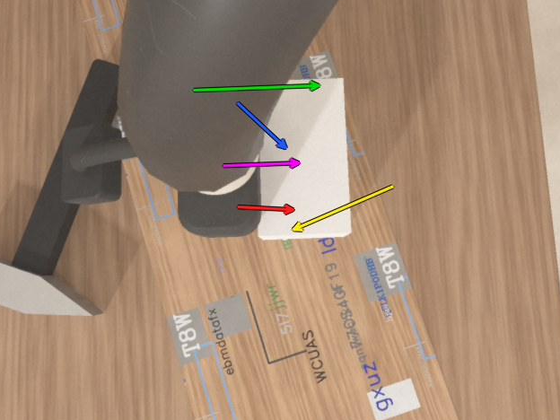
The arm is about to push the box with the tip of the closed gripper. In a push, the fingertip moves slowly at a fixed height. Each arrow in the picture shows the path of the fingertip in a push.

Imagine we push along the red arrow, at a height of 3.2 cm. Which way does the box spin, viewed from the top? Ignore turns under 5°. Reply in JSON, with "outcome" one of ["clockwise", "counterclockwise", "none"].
{"outcome": "counterclockwise"}
